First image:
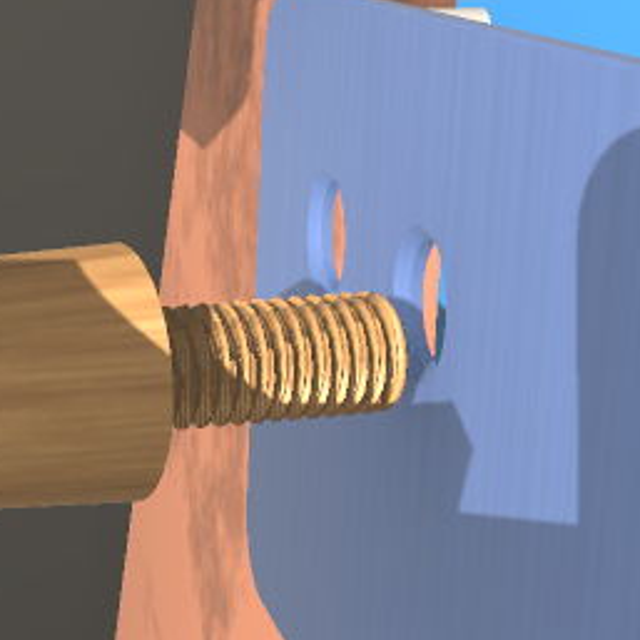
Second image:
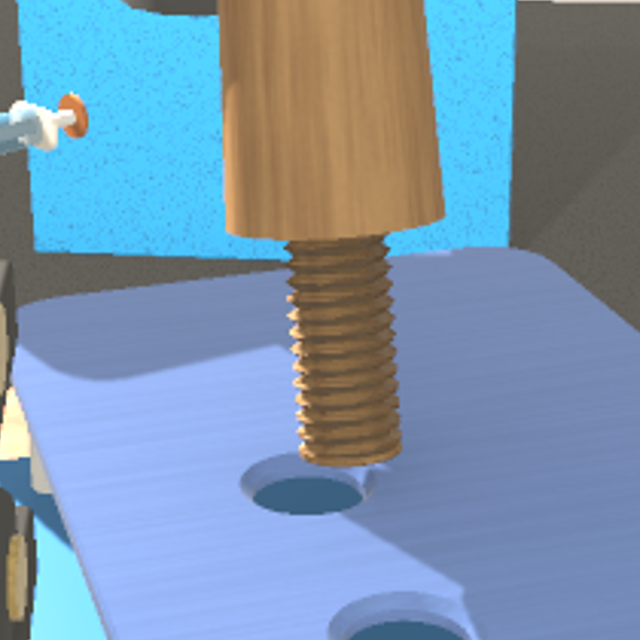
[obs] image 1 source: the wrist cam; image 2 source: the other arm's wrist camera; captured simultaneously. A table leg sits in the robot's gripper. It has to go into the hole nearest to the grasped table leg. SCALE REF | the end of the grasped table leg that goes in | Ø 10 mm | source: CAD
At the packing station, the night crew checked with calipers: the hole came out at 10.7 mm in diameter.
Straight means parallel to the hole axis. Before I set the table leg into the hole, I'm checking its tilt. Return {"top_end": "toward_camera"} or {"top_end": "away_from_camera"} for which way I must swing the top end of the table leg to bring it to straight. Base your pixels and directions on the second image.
{"top_end": "toward_camera"}

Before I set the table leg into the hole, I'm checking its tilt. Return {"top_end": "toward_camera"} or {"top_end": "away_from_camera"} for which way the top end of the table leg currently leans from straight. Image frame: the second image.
{"top_end": "away_from_camera"}

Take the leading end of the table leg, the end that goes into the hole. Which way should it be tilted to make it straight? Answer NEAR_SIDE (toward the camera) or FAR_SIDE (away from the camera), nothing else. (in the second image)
FAR_SIDE

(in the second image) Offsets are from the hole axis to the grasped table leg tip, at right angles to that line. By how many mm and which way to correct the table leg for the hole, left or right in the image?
4.1 mm left

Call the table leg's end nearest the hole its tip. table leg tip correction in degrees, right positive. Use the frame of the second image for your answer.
-3

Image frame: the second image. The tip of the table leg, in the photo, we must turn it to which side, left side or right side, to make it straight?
left
